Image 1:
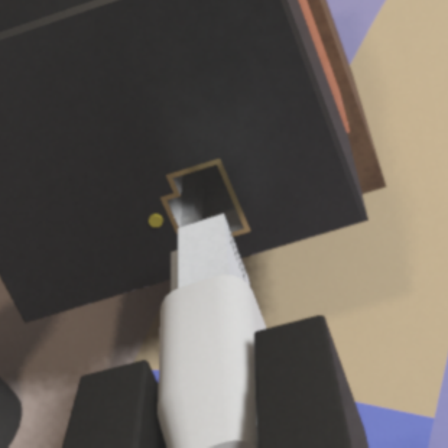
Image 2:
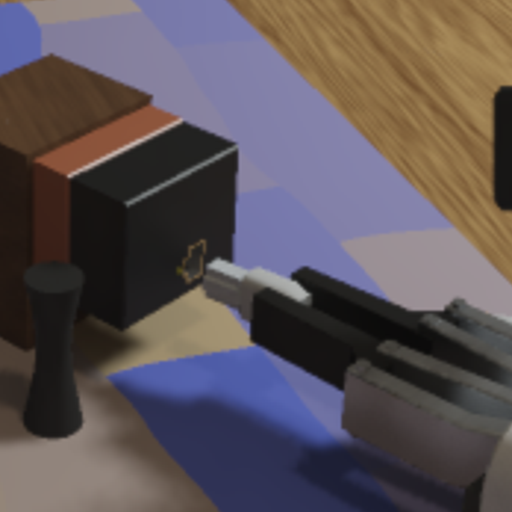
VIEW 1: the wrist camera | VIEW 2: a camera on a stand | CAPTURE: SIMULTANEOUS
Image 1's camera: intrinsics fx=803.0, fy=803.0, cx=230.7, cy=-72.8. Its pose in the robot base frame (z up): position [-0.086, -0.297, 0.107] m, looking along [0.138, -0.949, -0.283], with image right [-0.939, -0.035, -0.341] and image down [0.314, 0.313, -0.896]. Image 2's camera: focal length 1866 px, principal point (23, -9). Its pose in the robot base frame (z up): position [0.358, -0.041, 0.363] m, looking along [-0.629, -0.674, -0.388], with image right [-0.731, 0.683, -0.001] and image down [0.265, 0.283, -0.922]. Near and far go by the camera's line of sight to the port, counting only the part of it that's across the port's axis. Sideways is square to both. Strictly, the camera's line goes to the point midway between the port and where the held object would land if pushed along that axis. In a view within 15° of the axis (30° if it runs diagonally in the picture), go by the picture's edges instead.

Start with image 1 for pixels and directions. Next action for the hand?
Tilt the held Ethernet plug's tail end 4° to the left and 2° further from the camera, pivoting on its leading end. Twist it 2° anticlockwise, as seen from its tail end. Shift the held Ethernet plug 1.0 mm to the left and 3.0 mm nearer to the camera. Then guide it straight in.
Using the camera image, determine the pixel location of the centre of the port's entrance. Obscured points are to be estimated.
(208, 203)
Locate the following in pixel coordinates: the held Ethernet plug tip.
(214, 253)
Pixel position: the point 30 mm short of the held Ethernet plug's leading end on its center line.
(226, 439)
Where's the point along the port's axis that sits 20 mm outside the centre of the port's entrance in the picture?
(204, 304)
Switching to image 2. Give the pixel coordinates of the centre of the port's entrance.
(195, 261)
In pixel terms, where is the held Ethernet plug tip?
(211, 277)
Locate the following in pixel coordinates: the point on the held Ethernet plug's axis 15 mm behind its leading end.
(248, 292)
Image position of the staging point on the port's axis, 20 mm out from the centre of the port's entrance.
(242, 283)
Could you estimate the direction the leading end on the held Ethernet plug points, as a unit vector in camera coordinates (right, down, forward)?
[-0.76, -0.24, 0.61]
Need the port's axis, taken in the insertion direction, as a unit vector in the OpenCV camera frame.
[-0.71, -0.27, 0.65]
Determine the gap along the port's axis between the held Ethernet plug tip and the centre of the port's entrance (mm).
7.1 mm
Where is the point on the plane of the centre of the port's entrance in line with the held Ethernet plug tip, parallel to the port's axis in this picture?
(194, 269)
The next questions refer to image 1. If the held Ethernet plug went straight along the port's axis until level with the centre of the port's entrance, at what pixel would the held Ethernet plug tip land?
(215, 220)
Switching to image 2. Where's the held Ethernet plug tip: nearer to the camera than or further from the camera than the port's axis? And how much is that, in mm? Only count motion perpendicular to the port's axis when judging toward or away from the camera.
further, 1.8 mm
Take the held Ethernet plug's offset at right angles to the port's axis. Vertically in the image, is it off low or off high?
Low
